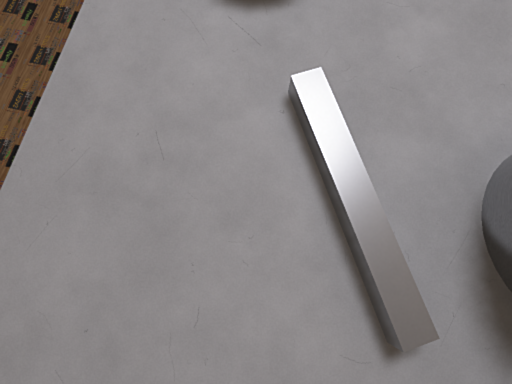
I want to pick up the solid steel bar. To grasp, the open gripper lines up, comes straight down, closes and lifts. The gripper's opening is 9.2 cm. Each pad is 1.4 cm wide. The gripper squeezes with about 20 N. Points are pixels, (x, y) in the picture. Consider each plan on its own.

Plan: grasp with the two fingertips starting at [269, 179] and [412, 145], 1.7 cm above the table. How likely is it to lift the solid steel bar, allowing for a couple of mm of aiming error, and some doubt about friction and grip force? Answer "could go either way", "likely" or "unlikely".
could go either way

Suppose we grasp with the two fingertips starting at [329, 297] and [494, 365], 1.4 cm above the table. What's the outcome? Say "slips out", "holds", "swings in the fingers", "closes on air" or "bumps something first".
swings in the fingers

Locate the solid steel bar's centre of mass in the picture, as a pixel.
[352, 196]

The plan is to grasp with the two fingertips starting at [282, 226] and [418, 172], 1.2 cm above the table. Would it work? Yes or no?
Yes

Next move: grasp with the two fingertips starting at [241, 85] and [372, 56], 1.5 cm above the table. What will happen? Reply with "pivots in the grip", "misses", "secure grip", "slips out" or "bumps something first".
pivots in the grip

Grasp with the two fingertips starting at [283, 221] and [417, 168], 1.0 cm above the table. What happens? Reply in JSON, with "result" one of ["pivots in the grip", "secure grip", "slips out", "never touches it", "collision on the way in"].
{"result": "secure grip"}

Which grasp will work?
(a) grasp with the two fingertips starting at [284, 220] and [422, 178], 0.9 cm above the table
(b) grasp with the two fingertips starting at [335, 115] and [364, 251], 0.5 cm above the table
(a)

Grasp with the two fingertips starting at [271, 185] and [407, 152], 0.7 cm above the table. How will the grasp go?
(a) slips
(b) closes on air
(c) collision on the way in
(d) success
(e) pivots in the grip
d
